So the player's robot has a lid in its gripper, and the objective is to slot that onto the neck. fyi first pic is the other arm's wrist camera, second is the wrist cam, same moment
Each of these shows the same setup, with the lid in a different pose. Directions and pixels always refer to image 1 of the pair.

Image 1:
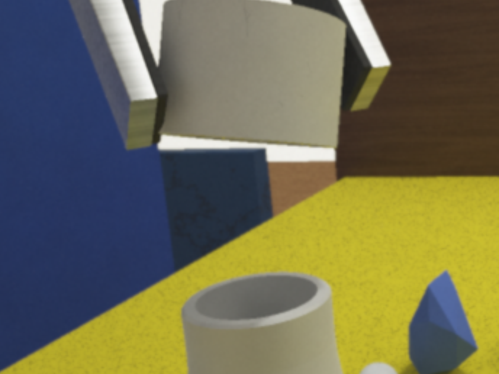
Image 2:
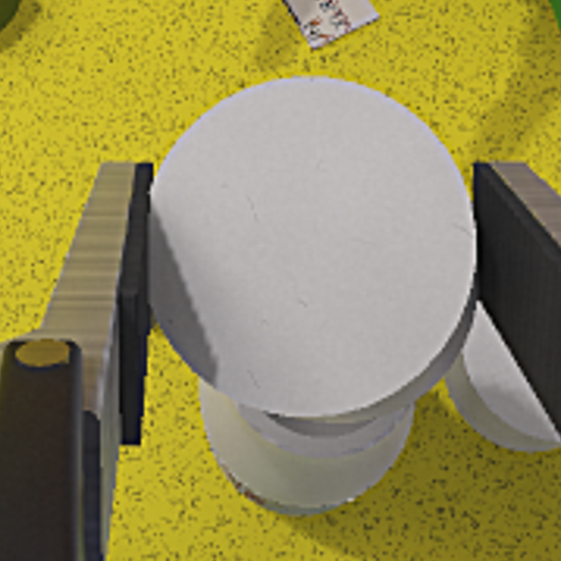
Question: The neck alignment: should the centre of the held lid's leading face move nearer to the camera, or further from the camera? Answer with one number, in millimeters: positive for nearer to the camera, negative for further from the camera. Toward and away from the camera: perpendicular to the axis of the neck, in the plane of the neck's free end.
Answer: -3.7
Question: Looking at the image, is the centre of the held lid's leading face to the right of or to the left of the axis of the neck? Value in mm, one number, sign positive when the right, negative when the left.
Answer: 1.5
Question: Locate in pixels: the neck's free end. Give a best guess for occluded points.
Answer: (257, 295)
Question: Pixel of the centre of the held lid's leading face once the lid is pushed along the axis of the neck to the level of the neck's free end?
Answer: (264, 300)

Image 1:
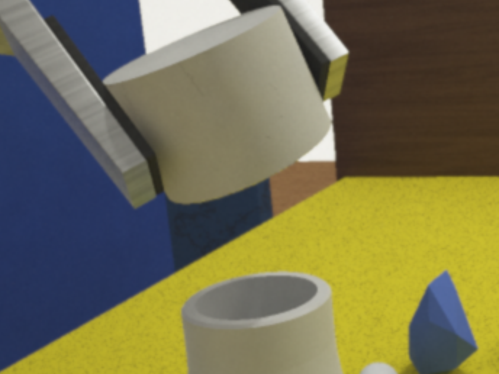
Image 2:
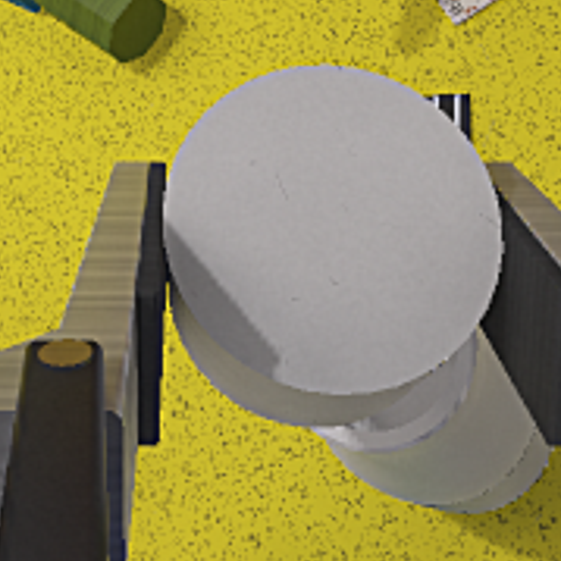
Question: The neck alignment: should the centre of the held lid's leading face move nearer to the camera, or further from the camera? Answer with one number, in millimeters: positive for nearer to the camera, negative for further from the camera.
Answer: -2.3
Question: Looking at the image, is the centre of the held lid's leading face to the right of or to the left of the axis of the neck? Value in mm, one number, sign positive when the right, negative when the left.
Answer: 1.9
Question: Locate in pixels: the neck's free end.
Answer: (257, 295)
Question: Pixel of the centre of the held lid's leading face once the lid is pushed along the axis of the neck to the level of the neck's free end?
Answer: (265, 297)

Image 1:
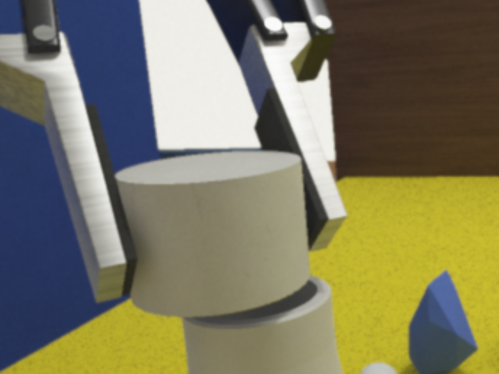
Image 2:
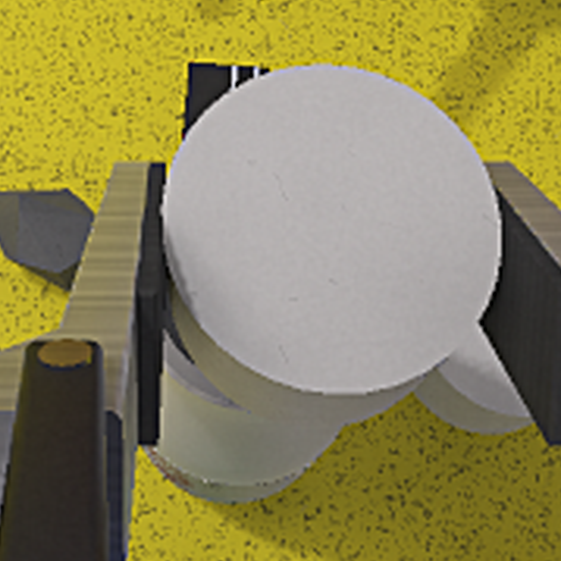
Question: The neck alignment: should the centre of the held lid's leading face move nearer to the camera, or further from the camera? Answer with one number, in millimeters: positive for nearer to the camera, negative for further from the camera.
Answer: -2.0
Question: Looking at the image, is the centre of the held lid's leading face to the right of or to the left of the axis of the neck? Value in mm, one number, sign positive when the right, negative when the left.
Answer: -7.6
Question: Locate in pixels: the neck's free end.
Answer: (257, 295)
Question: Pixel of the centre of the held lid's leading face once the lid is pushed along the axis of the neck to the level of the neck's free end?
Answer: (225, 303)

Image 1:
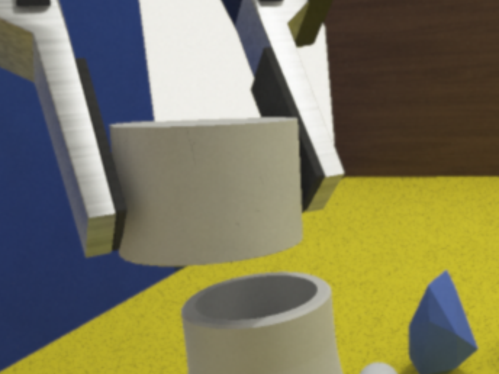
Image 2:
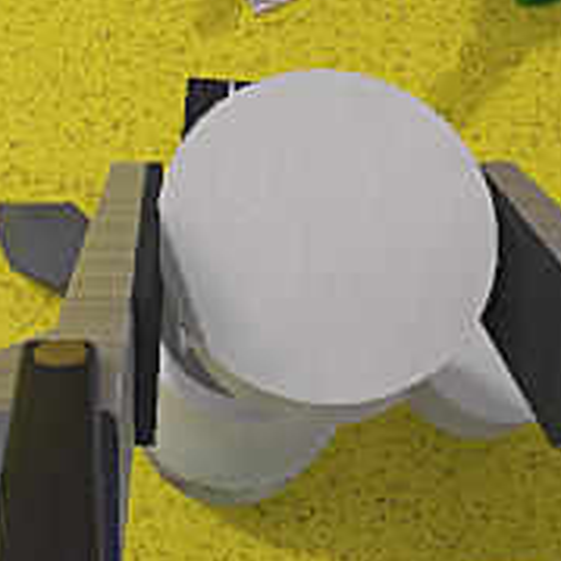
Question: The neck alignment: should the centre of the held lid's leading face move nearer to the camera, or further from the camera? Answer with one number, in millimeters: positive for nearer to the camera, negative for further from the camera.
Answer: -2.8
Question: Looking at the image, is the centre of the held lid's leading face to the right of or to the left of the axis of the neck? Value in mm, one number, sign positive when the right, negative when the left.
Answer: -8.7
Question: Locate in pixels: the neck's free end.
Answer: (257, 295)
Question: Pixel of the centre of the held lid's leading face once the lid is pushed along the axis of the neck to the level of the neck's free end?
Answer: (221, 305)

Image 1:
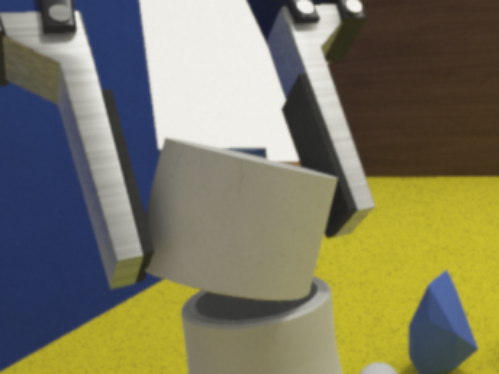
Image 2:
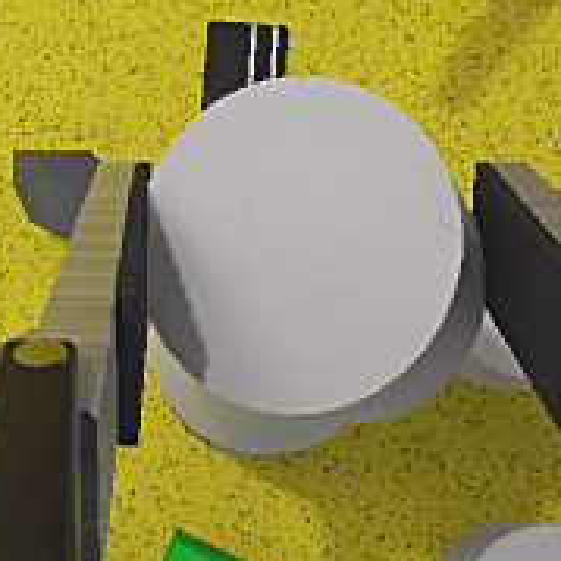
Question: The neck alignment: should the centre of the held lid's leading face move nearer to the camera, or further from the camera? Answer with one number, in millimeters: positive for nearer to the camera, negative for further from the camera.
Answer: -2.5
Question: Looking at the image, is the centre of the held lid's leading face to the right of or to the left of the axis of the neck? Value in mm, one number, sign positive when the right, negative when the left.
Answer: -7.2
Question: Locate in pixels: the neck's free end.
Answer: (257, 295)
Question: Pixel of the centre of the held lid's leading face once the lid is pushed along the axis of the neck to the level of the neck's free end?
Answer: (227, 303)
